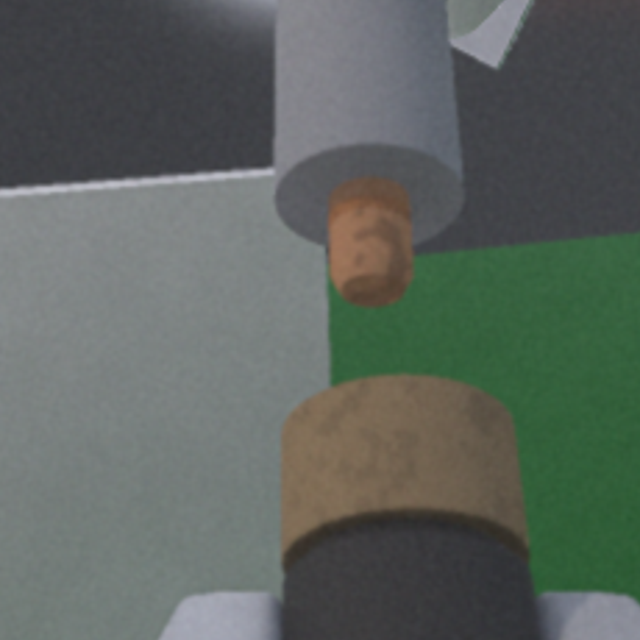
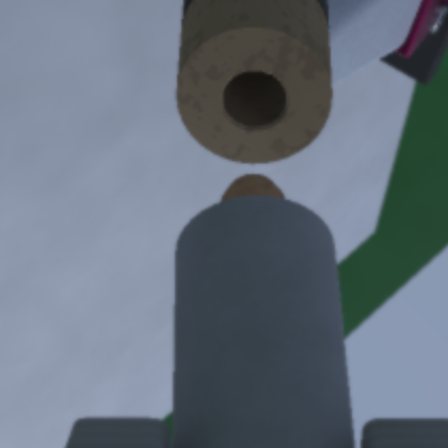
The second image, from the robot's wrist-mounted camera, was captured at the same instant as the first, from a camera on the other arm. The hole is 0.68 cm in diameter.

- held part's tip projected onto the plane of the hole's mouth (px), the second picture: (253, 111)
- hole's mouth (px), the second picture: (254, 101)
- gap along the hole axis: 12.0 mm
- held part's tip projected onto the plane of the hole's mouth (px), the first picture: (380, 433)
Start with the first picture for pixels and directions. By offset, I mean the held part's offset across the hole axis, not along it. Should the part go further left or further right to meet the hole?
right
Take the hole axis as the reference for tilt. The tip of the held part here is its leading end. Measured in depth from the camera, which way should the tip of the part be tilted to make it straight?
Toward the camera
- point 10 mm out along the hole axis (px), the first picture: (389, 314)
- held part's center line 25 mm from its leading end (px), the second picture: (261, 402)
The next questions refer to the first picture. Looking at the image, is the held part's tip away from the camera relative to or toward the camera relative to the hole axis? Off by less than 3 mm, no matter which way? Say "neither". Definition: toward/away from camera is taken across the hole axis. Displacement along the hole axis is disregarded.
neither
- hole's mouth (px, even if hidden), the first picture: (397, 435)
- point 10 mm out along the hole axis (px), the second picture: (253, 169)
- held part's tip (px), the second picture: (252, 193)
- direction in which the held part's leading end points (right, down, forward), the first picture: [-0.01, 0.74, -0.67]
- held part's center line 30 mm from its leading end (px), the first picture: (360, 2)
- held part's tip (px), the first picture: (372, 290)
